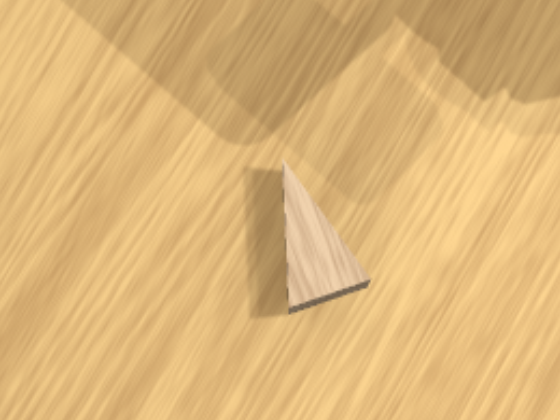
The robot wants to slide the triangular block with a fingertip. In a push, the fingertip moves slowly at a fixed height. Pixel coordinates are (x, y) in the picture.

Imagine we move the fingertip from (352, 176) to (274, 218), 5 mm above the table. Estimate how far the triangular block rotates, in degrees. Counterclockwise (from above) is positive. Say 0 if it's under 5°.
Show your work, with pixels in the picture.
In the picture, it goes mostly left.
The center of mass is at (313, 252).
The push's line passes above the center of mass.
Pushing left, above the center of mass, turns it counterclockwise.
Answer: 38
